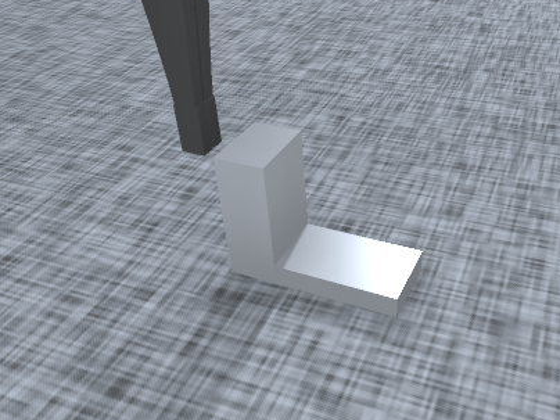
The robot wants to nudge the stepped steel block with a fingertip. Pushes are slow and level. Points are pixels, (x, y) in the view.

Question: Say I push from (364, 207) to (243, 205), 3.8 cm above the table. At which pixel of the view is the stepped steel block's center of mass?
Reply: (290, 222)

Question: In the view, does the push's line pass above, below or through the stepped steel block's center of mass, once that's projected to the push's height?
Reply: Below it

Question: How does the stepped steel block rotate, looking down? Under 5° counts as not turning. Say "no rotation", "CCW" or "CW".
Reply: CW
